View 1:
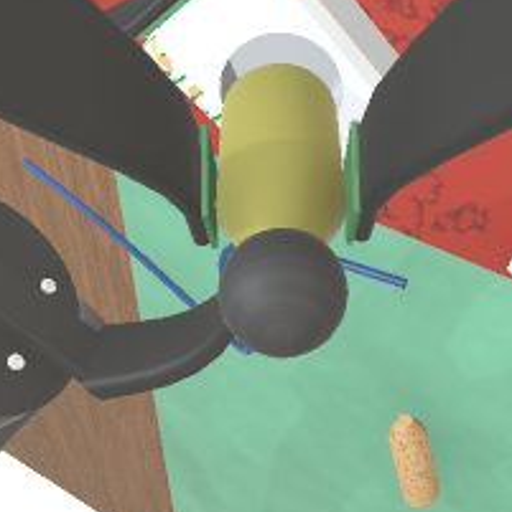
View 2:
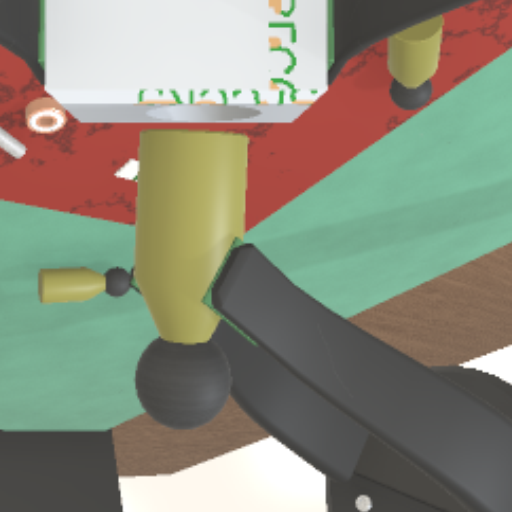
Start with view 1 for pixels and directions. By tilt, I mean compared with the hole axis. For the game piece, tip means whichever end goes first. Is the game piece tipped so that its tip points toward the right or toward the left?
Its tip points toward the left.

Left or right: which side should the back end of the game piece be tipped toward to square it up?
Left

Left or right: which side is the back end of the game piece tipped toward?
Right

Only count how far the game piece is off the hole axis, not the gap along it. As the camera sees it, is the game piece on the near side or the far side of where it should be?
the far side

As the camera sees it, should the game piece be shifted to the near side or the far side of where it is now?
the near side
